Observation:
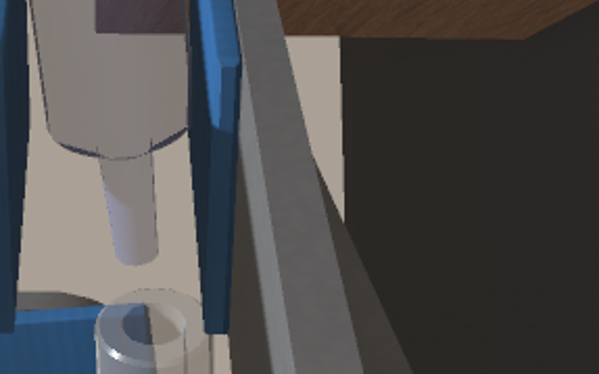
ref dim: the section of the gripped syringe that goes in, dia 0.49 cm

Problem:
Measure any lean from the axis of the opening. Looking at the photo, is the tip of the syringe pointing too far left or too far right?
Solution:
It's pointing too far right.
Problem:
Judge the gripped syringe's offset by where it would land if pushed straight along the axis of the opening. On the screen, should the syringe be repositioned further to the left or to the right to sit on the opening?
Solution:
It should be repositioned further to the right.
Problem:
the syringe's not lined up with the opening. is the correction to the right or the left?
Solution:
to the right
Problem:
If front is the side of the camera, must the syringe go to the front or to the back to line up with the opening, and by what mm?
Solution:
To the front, 6.8 mm.
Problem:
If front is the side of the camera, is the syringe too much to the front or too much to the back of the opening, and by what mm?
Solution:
Too much to the back, 6.8 mm.
